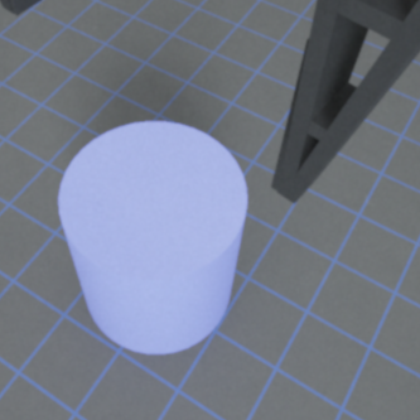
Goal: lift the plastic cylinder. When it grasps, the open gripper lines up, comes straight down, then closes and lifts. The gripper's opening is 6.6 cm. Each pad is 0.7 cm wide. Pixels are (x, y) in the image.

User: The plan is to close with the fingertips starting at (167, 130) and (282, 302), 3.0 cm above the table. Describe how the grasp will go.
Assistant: It slips out as the fingers close.
